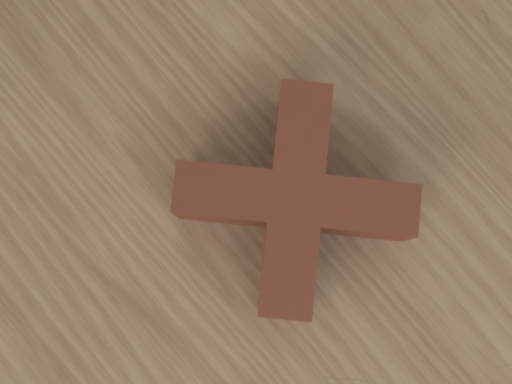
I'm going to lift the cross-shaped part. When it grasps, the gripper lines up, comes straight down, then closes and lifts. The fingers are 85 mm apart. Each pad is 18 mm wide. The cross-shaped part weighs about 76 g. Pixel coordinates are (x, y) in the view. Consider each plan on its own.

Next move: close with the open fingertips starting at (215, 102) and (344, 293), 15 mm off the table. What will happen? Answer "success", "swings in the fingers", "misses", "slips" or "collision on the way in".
success

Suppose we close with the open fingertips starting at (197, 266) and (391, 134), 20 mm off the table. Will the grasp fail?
No

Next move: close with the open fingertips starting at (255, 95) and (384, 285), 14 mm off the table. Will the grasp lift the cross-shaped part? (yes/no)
yes

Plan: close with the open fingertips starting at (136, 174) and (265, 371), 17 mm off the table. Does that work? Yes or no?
No

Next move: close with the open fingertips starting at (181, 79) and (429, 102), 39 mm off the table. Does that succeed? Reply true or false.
false

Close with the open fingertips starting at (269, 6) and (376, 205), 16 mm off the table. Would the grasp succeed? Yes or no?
No
